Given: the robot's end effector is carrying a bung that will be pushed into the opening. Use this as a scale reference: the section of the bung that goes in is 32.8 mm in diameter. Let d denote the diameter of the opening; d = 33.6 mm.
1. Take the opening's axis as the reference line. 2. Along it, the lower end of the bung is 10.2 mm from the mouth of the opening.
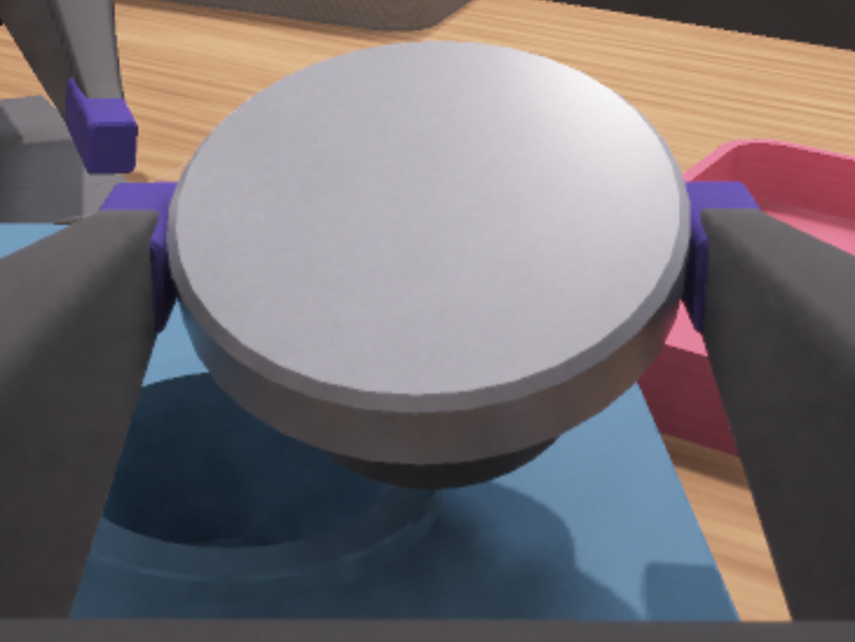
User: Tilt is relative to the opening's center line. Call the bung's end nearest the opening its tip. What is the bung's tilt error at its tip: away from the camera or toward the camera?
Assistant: The tip is off by 22° away from the camera.
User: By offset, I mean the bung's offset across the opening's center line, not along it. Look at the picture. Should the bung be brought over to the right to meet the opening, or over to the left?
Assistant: left
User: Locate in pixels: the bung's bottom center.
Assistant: (436, 365)
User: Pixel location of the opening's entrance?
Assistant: (236, 449)
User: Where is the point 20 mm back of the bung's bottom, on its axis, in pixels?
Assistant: (427, 222)
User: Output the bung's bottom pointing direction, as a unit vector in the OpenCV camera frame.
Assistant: [0.05, 0.71, 0.71]
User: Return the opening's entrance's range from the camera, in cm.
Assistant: 15.1 cm
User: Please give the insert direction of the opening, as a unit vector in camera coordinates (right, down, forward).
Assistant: [-0.04, 0.92, 0.38]
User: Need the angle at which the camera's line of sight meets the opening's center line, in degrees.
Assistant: 59 deg
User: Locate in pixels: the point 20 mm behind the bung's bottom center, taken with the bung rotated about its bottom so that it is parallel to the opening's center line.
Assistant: (447, 175)
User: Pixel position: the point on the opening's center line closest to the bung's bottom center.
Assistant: (236, 360)
